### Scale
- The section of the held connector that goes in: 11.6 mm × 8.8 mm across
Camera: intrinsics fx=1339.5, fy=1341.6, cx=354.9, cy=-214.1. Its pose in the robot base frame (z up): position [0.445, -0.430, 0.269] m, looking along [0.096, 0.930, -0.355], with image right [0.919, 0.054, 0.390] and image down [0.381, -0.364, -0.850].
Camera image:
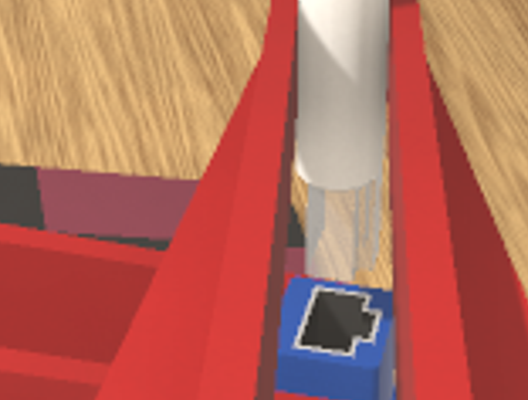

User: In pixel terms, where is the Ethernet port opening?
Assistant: (333, 320)
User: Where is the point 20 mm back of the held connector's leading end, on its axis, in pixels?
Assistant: (341, 130)
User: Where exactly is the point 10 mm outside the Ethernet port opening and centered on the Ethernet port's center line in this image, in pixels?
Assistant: (334, 259)
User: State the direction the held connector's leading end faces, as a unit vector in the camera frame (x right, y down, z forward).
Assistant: [-0.03, 0.96, 0.28]
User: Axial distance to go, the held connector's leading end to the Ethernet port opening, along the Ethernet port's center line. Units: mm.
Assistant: 8.5 mm
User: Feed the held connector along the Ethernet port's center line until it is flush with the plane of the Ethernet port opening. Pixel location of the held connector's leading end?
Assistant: (336, 306)
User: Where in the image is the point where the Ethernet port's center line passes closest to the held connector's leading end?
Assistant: (334, 268)
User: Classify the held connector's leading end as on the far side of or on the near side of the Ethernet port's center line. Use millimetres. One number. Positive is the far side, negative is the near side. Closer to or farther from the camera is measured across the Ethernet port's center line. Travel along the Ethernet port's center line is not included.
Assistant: 3.0
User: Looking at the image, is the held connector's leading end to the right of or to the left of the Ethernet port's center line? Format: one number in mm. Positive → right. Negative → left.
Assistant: 0.5
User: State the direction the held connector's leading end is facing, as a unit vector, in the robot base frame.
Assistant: [0.37, -0.09, -0.92]
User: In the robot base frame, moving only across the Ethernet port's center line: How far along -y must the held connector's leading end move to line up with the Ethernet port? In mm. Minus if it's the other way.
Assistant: 3.1
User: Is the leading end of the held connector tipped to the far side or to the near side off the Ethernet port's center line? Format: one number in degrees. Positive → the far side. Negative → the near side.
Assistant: 0
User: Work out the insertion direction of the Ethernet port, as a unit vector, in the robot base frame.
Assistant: [0.37, -0.09, -0.92]
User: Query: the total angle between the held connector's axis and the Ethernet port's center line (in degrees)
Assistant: 0
